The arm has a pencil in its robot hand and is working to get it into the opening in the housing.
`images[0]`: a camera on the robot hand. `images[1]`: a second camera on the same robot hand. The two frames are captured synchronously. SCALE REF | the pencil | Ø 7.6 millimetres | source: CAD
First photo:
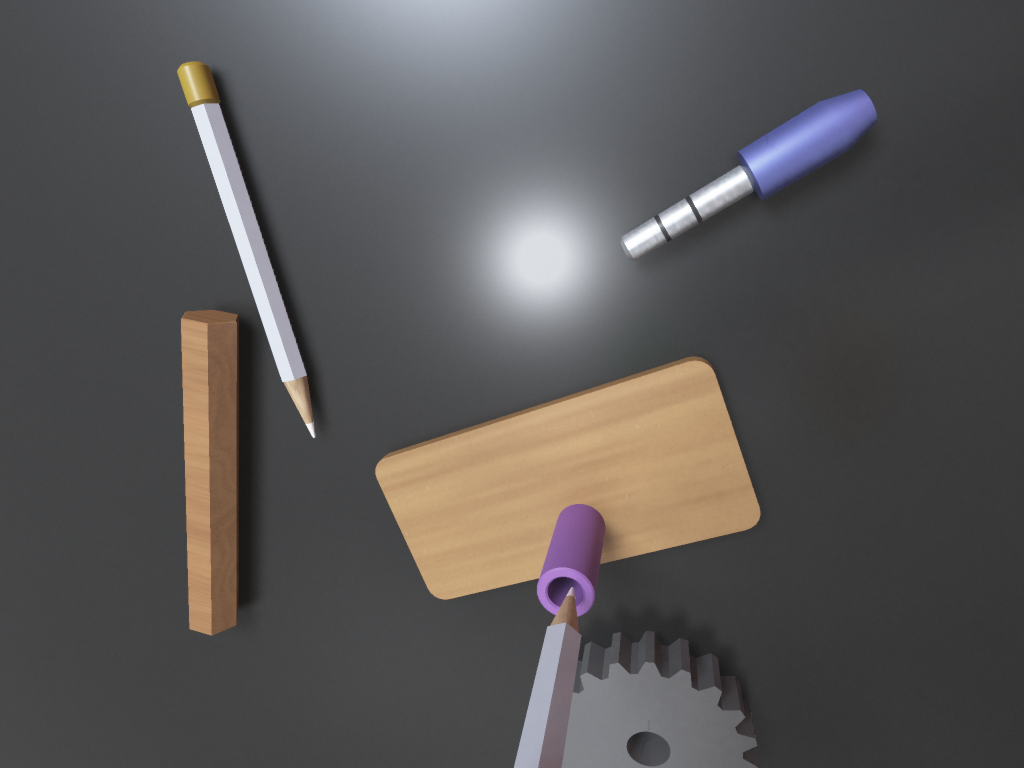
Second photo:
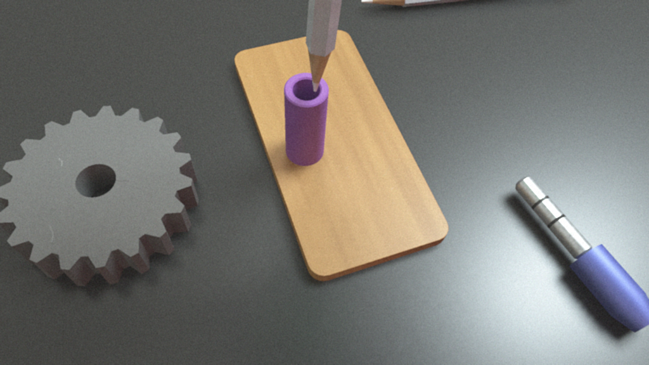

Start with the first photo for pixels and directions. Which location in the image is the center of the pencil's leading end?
(572,588)
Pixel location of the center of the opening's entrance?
(565,594)
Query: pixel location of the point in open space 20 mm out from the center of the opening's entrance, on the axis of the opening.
(551,655)
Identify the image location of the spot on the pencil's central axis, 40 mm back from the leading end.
(545,727)
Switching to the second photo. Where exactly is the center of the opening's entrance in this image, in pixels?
(306,88)
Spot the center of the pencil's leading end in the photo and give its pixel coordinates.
(315,90)
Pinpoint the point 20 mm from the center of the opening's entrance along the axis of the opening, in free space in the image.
(307,36)
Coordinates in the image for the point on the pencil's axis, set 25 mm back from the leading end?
(322,24)
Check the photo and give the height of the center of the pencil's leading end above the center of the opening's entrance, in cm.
0.14 cm
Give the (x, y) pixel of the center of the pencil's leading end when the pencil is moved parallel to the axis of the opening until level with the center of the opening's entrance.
(315,93)
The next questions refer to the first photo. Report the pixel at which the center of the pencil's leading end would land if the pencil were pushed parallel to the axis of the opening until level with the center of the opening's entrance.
(573,585)
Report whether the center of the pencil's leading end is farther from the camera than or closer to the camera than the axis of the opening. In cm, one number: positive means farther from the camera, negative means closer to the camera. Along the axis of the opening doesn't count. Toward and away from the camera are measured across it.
-0.28
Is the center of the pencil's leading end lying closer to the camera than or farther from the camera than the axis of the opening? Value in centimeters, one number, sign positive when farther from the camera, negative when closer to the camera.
-0.28
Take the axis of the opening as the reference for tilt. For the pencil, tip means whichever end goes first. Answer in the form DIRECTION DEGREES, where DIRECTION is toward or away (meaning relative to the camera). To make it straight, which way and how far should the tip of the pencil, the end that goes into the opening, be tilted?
toward 2.5
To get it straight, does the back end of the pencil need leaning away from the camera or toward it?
Away from the camera
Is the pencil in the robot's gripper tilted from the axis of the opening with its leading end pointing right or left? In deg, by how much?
Left, 0.6°
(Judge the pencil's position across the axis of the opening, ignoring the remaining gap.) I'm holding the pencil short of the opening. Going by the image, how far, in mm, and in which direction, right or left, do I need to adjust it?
1.2 mm, left
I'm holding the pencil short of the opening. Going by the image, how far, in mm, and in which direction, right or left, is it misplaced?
1.2 mm, right
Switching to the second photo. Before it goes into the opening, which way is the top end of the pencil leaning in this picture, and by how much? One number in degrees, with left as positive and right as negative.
-2.3°
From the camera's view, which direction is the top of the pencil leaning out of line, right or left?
Right
